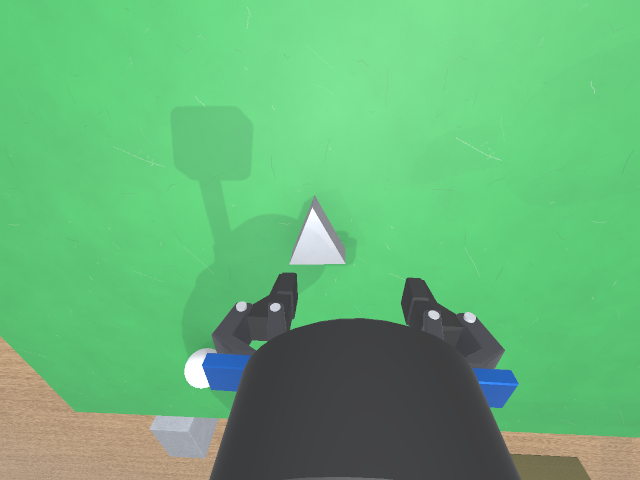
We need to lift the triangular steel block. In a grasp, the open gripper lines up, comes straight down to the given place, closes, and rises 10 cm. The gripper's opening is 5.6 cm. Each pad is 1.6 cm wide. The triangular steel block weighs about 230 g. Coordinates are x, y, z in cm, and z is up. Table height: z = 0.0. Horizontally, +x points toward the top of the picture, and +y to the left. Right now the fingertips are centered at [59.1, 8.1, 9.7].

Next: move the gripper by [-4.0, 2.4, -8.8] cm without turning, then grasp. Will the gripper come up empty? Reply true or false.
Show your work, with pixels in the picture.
Open fingertips: [285, 252] and [348, 254]
Their height above the table: 0.9 cm
Way in: clear.
The fingers overlap it by 1.4 cm from their tips.
Width at the pads: 4.6 cm
Once gripped, the pads press on it head-on.
Weight: about 230 g
Center of mass: [316, 239], 1.5 cm horizontally from the middle of where it's gripped
The pads can hold that.
Answer: false
